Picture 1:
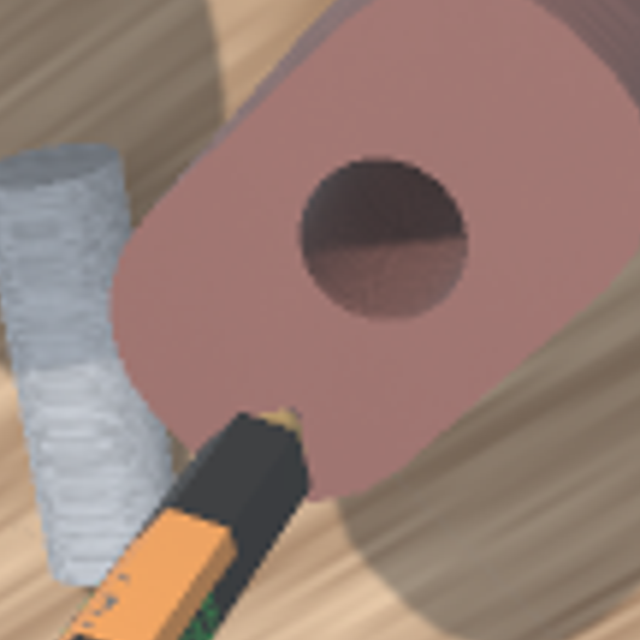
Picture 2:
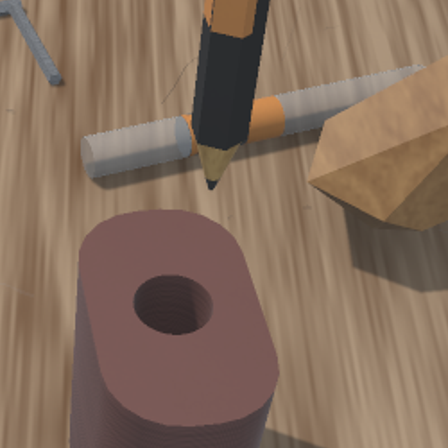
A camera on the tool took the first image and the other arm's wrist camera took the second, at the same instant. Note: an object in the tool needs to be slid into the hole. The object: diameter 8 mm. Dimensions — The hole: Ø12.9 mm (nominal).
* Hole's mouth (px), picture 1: (382, 240)
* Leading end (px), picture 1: (293, 414)
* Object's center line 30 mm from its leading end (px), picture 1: (177, 579)
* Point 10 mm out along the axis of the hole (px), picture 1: (352, 284)
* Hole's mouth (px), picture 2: (173, 304)
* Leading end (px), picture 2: (211, 188)
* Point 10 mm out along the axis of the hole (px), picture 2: (179, 261)
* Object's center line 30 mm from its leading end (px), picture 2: (236, 5)
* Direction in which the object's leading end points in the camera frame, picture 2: [0.02, 0.65, 0.76]
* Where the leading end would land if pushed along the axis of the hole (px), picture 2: (189, 315)
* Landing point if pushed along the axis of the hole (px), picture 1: (379, 282)
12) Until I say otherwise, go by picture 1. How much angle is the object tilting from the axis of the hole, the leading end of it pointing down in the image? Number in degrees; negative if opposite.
1
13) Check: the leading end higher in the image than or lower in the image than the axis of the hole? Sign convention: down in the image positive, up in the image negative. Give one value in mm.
3
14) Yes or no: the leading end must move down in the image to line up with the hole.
No
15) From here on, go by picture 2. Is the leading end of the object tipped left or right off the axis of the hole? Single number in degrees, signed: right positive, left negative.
1
